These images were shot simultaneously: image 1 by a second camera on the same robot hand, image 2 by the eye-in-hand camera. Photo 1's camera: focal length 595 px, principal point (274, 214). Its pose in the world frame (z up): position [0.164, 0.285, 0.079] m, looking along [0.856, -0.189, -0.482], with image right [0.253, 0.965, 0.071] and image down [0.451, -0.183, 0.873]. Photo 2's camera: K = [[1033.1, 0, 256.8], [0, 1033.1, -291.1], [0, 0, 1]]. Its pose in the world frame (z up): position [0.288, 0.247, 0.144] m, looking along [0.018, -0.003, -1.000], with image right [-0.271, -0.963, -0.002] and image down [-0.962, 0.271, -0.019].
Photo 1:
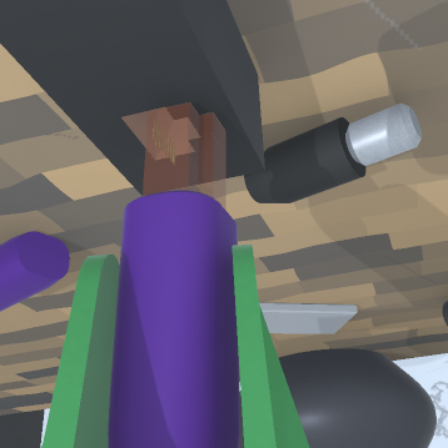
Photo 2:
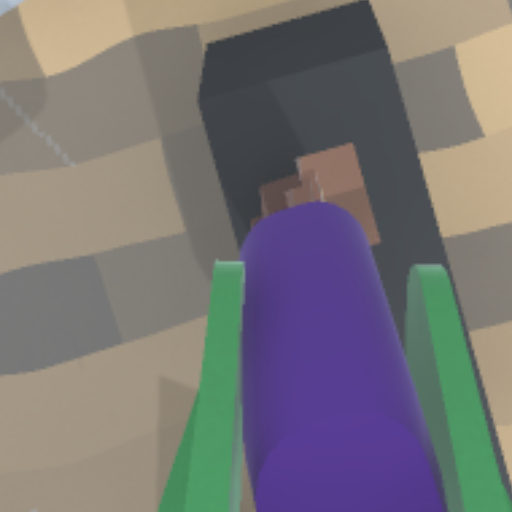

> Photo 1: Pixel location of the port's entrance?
(159, 135)
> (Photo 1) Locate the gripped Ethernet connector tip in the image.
(185, 126)
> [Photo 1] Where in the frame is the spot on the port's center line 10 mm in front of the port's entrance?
(158, 190)
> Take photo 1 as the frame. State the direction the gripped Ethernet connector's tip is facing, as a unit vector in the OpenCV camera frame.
[-0.04, -0.90, 0.43]
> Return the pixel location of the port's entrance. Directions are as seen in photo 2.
(337, 200)
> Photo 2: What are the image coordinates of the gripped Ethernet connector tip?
(301, 225)
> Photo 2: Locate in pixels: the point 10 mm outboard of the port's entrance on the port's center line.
(344, 243)
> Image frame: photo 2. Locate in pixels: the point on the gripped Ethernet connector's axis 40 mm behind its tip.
(339, 439)
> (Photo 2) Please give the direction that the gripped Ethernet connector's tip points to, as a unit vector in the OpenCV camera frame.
[-0.03, 0.08, 1.00]
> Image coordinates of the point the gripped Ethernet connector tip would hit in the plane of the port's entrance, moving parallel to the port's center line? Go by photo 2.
(301, 222)
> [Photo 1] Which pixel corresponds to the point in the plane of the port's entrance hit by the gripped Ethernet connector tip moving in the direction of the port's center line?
(185, 123)
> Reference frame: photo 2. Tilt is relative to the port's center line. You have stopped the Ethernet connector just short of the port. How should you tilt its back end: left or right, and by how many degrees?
Left, 2°
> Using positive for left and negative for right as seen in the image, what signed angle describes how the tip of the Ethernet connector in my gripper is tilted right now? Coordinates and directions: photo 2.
2°
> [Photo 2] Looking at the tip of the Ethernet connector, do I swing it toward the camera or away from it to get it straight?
Toward
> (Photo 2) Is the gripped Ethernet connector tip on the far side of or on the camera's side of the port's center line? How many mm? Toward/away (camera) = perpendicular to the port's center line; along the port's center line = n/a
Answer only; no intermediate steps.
far side, 2.0 mm
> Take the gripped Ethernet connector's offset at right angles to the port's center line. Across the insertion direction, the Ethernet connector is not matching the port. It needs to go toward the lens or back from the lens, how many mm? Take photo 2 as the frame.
Toward the lens, 2.0 mm.
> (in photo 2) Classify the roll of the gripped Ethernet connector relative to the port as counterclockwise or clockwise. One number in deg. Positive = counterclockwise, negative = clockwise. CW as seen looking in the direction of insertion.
2
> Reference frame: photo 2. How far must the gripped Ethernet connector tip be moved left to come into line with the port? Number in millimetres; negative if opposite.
-4.5
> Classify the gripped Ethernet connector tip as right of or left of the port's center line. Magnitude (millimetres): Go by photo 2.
left, 4.5 mm
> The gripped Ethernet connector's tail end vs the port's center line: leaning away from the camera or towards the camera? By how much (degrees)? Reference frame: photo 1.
away, 4°
